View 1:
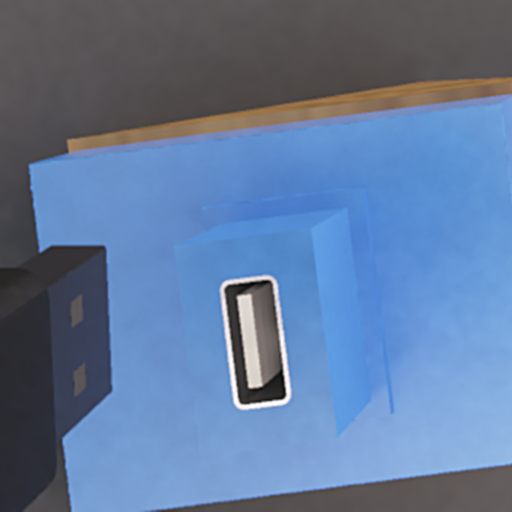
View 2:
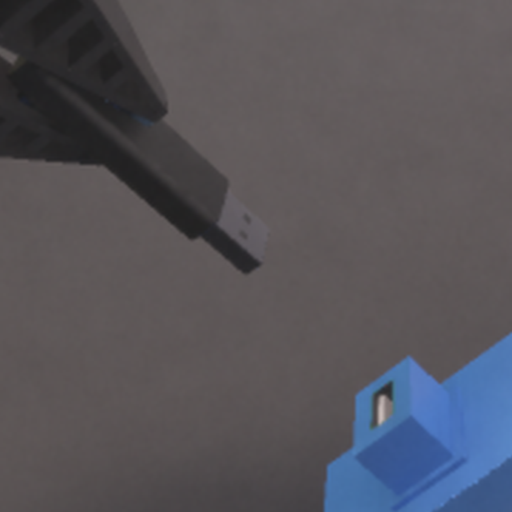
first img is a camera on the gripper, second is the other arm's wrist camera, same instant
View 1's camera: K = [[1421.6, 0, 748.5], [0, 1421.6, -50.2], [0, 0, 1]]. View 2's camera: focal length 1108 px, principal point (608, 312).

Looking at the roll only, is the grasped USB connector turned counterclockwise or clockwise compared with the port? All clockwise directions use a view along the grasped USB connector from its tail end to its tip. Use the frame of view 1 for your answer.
clockwise
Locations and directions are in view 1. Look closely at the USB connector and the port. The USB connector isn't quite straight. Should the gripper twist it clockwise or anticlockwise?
anticlockwise
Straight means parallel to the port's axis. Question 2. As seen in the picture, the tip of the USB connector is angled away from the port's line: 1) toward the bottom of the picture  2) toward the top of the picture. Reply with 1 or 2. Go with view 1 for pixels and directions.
2
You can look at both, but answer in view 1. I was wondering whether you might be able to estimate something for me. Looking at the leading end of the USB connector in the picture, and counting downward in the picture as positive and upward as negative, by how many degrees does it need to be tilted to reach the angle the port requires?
+6°
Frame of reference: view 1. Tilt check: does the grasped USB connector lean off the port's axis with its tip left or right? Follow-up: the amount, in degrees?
1° left
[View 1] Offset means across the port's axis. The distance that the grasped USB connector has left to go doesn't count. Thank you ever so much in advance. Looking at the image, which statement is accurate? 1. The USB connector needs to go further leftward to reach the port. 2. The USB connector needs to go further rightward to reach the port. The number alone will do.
2
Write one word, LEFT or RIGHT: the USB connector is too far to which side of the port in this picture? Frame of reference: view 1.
LEFT
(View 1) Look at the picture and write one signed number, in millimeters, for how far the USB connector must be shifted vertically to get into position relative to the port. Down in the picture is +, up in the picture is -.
+11 mm
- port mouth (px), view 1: (255, 342)
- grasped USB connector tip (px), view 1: (81, 318)
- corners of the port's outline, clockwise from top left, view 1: (223, 284), (272, 278), (288, 399), (238, 406)
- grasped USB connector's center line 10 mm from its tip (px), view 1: (19, 367)
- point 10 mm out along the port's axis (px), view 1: (219, 369)
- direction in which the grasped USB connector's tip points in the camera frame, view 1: [-0.02, -0.09, 1.00]
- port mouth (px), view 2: (382, 404)
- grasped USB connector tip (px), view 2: (258, 252)
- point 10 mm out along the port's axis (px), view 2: (347, 372)
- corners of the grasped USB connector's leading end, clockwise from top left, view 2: (253, 240), (270, 228), (263, 264), (245, 276)
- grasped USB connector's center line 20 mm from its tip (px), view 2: (178, 181)
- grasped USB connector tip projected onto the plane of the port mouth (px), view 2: (384, 372)
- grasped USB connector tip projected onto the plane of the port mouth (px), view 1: (247, 232)
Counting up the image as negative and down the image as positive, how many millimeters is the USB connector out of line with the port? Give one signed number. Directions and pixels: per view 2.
-5 mm
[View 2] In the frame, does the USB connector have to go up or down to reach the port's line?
It has to go down in the frame.
